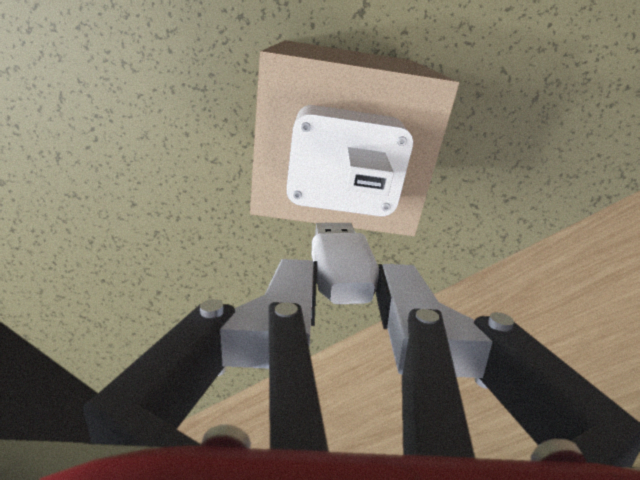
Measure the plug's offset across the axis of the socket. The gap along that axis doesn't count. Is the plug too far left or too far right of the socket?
left
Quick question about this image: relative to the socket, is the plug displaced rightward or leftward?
It's displaced leftward.
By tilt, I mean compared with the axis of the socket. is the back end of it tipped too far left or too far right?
right
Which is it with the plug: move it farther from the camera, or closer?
Move it closer to the camera, 1.3 mm.
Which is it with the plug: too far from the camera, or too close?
Too far from the camera, 1.3 mm.
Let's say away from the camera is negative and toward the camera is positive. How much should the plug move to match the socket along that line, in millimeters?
+1.3 mm
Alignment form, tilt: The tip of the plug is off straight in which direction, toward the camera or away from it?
The tip is off straight by 2° toward the camera.
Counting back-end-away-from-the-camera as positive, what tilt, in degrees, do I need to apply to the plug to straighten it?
-2 degrees
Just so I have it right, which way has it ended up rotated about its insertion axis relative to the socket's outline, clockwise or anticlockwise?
Anticlockwise
